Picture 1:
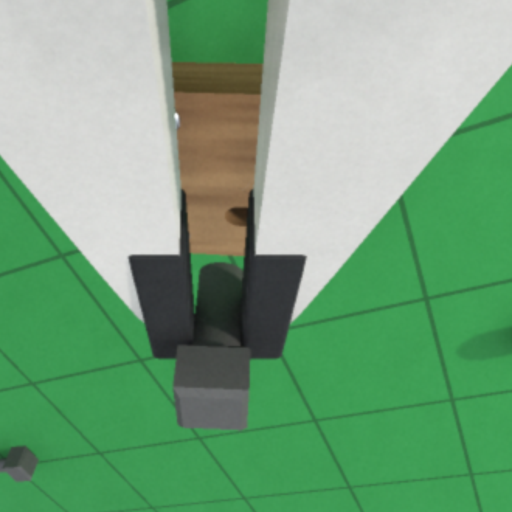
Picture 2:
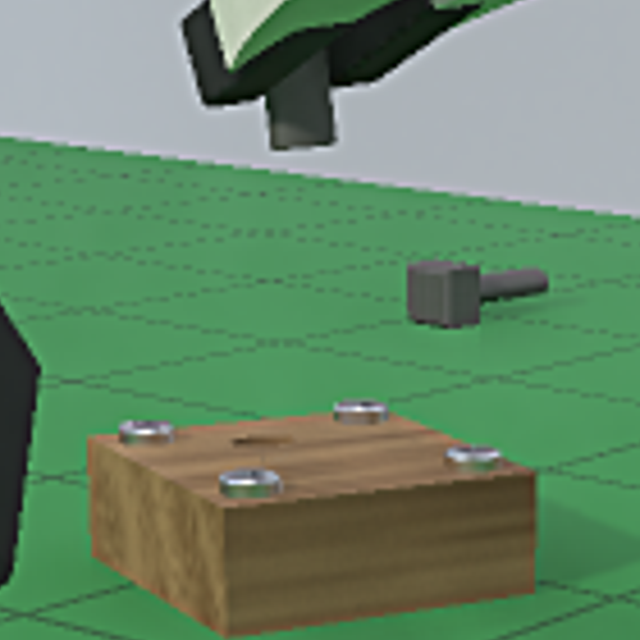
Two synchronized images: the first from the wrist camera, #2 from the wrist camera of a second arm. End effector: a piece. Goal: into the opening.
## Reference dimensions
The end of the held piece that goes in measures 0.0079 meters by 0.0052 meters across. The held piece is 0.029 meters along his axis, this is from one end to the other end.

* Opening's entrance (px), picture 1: (241,216)
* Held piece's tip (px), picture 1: (221,271)
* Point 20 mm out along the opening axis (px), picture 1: (231,270)
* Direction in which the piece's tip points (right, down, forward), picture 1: [0.06, -0.81, 0.59]
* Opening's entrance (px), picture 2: (262,441)
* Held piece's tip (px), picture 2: (304,147)
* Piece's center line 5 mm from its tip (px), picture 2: (298,103)
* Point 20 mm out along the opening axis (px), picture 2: (259,278)
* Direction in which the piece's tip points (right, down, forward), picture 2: [0.08, 0.97, 0.22]
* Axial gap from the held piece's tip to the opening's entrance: 37.1 mm
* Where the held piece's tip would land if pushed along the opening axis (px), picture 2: (309,464)
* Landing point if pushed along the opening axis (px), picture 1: (242,163)
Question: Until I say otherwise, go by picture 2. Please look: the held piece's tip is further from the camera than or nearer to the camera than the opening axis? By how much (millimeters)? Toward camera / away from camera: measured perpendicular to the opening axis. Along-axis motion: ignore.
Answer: Nearer, 12.7 mm
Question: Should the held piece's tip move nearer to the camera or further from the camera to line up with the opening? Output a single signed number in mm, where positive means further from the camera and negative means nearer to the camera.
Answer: 12.7
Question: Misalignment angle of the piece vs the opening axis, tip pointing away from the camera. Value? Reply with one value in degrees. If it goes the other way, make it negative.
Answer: -4.0
